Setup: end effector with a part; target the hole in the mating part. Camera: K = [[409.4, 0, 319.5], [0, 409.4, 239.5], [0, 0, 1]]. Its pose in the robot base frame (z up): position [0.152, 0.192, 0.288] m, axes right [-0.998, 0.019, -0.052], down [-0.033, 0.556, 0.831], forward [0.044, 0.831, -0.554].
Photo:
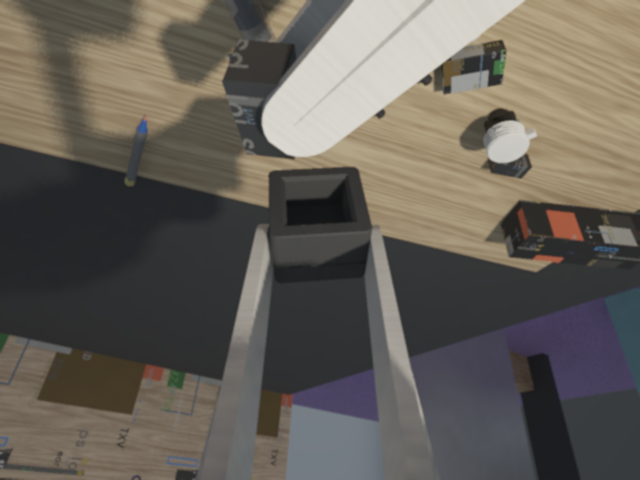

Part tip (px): x=276, y=138
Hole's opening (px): x=317, y=198
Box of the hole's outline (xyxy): [284, 176, 353, 223]
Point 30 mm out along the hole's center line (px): x=318, y=112
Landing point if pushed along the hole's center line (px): x=278, y=171
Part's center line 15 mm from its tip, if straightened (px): x=272, y=93
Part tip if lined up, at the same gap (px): x=317, y=165

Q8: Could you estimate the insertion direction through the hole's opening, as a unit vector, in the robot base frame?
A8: [0.02, 0.99, 0.12]

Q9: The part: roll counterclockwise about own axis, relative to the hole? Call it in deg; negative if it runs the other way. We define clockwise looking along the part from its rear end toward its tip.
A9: -16

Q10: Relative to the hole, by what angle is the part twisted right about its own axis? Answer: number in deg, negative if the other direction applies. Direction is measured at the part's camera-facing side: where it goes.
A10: -16

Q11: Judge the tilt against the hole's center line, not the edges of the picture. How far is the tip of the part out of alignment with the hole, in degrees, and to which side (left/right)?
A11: 5 degrees, right

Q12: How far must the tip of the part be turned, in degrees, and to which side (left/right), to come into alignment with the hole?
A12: 5 degrees, left

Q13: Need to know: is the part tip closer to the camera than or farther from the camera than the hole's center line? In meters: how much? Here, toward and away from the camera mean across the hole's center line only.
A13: 0.014 m farther

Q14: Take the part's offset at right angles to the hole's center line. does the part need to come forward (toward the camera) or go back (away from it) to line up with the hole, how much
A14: forward, 14 mm

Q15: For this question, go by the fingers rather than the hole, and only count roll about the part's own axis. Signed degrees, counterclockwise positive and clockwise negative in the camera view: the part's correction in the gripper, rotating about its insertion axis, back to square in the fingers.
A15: 17°

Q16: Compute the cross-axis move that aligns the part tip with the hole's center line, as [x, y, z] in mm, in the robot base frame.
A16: [-13.5, -1.2, 12.2]

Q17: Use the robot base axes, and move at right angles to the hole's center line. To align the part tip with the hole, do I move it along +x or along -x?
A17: -x

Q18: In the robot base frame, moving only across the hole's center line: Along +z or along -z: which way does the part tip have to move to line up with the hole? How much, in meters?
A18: 0.012 m +z

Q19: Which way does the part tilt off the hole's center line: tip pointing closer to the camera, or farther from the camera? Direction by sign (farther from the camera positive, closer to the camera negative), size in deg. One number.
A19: +15

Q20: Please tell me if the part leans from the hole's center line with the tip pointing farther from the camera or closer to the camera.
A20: Farther
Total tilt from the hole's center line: 15 degrees
